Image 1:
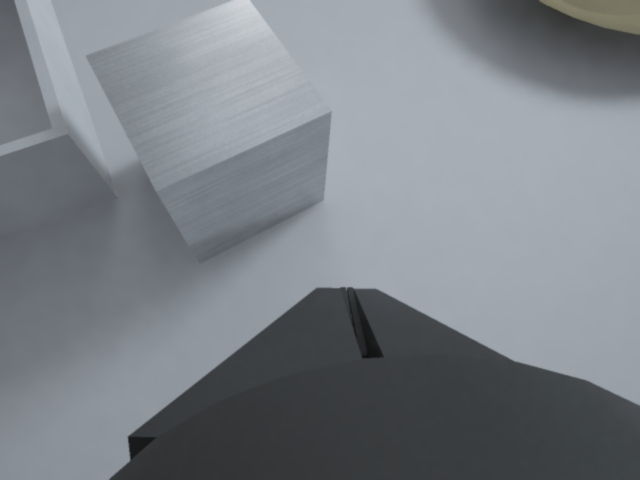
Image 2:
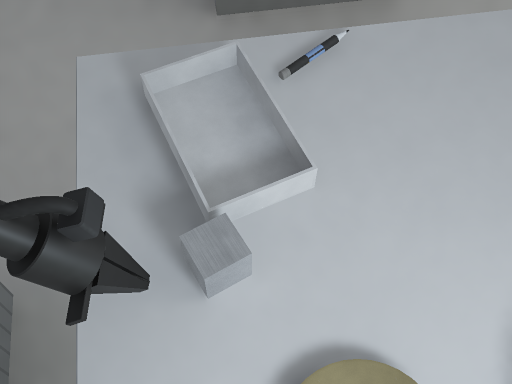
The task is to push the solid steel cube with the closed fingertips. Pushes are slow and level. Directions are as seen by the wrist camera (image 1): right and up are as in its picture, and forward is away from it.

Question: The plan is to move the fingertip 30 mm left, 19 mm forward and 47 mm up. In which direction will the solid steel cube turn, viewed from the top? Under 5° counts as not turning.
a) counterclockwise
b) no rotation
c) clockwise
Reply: b

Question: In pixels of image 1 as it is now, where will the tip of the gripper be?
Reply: (242, 141)

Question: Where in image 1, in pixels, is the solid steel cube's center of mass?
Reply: (221, 138)

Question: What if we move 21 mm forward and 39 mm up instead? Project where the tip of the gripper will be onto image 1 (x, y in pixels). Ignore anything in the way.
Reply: (341, 172)

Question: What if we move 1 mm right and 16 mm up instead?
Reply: (347, 248)

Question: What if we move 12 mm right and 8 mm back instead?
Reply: (399, 315)

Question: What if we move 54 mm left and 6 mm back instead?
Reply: (124, 314)

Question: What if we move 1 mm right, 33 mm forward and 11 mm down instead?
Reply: (343, 329)

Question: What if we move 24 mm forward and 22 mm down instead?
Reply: (340, 371)

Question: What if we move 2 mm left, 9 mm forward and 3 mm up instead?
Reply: (336, 294)
